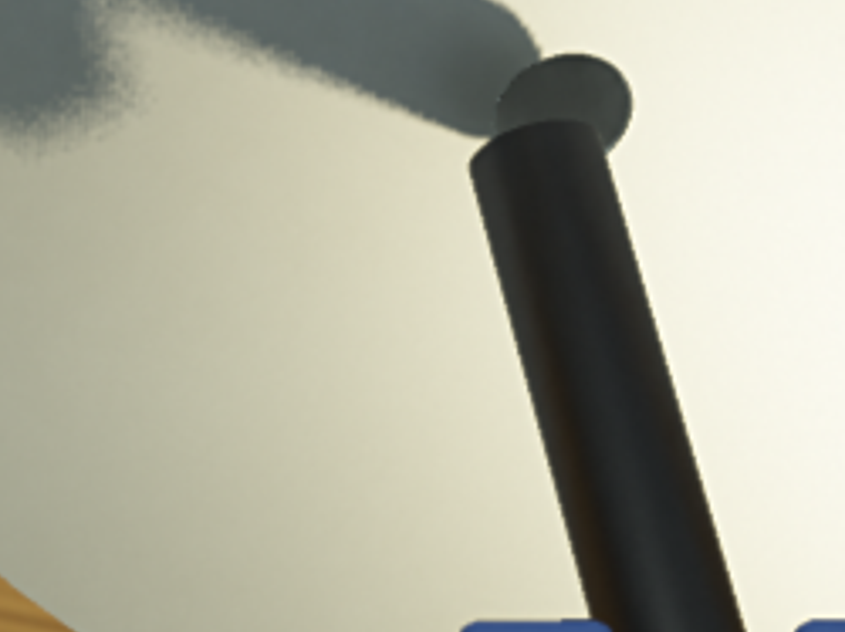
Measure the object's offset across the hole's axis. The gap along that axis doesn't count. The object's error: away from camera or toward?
Toward the camera.

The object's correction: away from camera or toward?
Away from the camera.

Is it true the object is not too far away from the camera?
Yes

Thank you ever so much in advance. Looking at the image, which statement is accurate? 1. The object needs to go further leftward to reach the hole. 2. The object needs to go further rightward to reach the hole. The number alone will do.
2

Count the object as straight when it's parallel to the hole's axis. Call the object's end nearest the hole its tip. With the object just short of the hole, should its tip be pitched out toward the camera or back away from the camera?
Back away from the camera

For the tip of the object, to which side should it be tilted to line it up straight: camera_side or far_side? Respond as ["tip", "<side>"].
["tip", "far_side"]

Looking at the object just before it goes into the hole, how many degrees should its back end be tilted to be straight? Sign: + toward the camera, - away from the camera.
+26°
